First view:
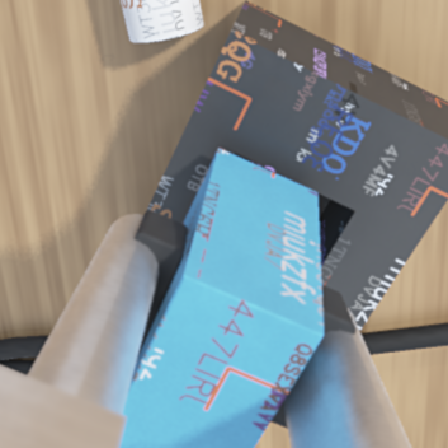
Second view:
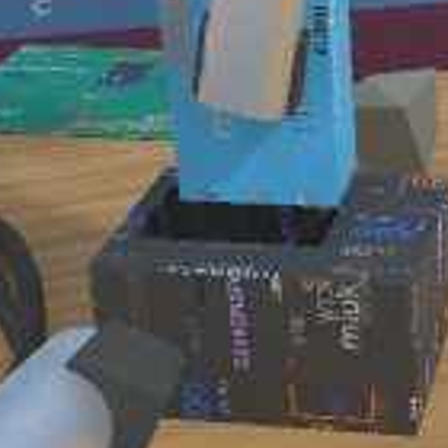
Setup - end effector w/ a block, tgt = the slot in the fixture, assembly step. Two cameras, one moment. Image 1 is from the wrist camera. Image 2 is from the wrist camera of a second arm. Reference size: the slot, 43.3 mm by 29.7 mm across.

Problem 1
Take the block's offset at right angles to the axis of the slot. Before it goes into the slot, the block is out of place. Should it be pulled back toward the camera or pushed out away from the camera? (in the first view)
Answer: Pushed out
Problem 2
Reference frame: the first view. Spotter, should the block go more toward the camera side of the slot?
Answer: No
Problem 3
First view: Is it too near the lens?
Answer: Yes
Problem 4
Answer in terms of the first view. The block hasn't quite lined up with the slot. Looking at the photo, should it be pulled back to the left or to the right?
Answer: It should be pulled back to the right.
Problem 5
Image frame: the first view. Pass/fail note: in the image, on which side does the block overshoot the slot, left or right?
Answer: Left
